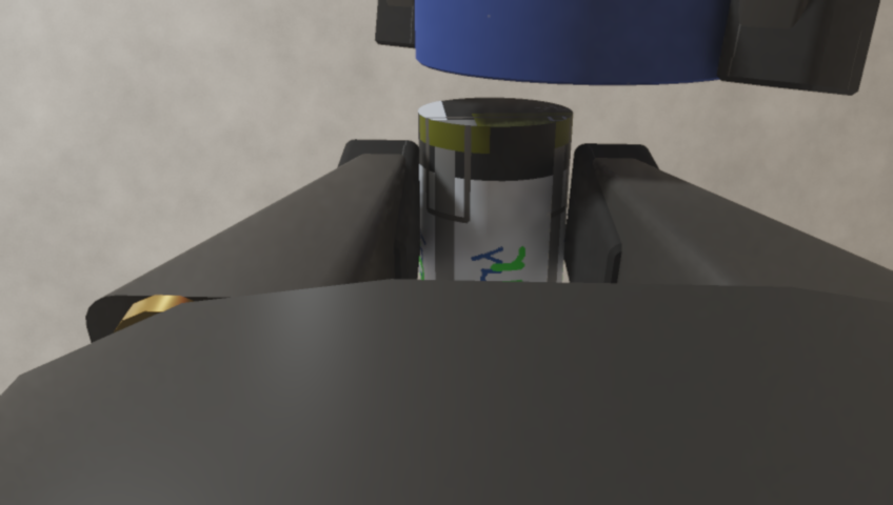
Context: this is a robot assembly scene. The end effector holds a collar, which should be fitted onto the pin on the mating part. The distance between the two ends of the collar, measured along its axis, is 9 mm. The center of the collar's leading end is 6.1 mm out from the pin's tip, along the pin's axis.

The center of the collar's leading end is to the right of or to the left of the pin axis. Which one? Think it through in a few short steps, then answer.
Leading end at (579, 60), pin at (495, 110)
Gap along the axis ≈ 6.1 mm
Pushed straight on, it lands at (575, 114)
Its miss has a component of 80.6 px right
Scale that way ≈ 8.59 px/mm
Offset = 80.6 / 8.59 = 9.4 mm
So: Right

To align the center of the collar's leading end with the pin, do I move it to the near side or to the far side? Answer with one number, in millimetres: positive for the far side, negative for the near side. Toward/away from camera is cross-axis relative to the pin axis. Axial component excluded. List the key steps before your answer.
Leading end at (579, 60), pin at (495, 110)
Gap along the axis ≈ 6.1 mm
Pushed straight on, it lands at (575, 114)
Its miss has a component of 2.0 px to the near side
Scale that way ≈ 1.62 px/mm
Offset = 2.0 / 1.62 = 1.2 mm
So: +1.2
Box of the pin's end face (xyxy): [418, 97, 573, 126]
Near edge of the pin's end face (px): (490, 126)
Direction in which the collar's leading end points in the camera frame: [0.00, 0.93, 0.37]
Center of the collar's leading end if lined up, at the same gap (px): (496, 57)
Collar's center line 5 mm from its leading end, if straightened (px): (582, 13)
